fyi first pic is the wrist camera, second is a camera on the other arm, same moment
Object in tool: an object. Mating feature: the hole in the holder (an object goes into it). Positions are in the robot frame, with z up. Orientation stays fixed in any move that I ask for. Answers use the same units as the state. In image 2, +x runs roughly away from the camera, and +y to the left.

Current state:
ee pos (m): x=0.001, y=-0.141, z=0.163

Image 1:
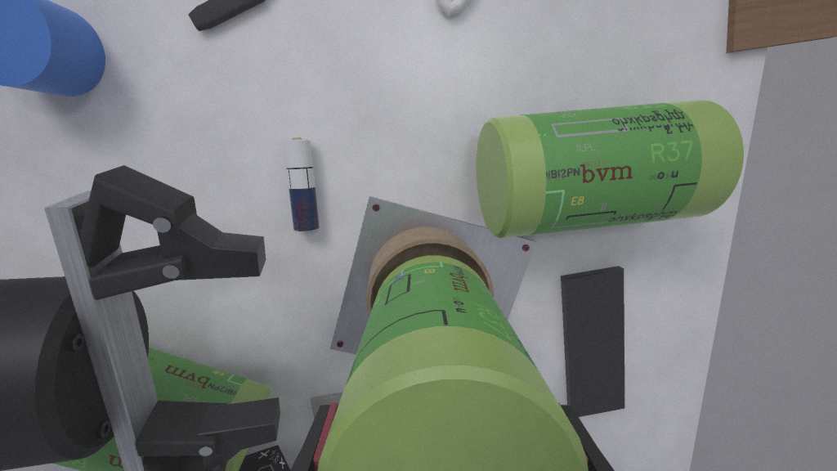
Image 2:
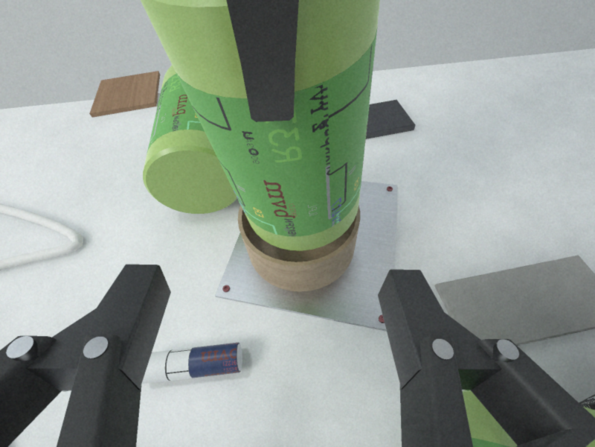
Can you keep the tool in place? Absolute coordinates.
x=0.001, y=-0.141, z=0.163
